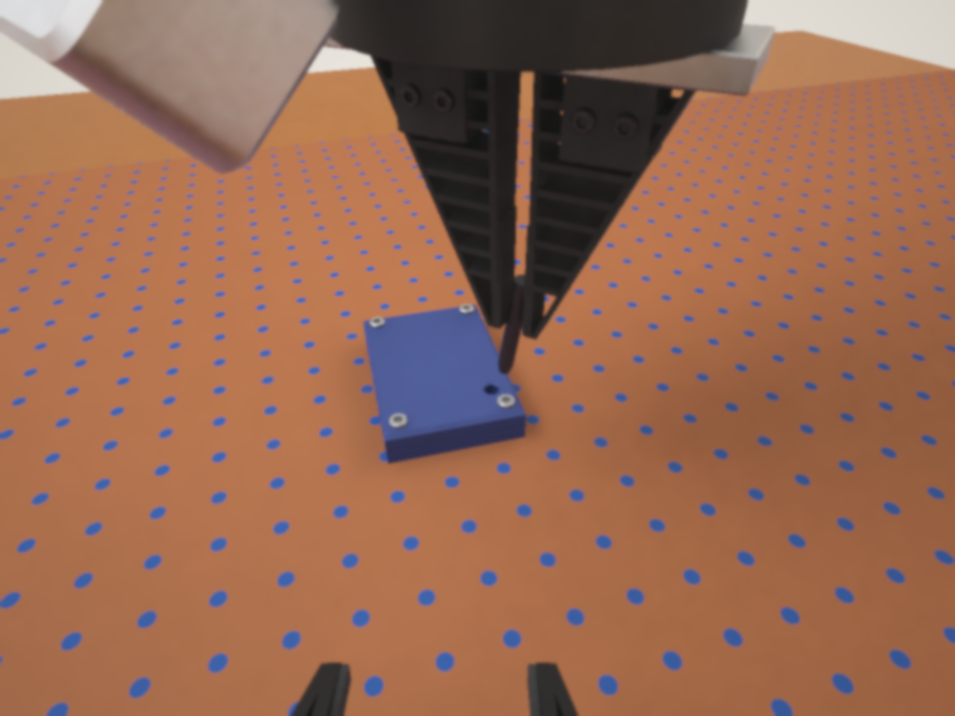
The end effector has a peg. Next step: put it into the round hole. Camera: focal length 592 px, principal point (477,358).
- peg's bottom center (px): (504,370)
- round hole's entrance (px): (491,388)
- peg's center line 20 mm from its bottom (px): (515,318)
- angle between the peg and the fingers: 9 degrees
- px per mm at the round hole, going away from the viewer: 1.9
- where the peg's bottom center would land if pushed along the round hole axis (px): (502,437)
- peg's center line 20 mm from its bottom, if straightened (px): (505,313)
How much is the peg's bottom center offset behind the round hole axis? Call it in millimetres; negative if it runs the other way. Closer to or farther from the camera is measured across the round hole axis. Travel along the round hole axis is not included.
-23
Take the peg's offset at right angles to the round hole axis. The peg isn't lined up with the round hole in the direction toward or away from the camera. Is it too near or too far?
Too near
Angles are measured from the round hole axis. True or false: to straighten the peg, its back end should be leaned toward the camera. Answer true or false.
false
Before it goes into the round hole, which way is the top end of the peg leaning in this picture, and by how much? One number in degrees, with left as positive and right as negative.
-7°
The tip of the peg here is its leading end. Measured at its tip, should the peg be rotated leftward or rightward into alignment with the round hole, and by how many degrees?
Rightward, 7°
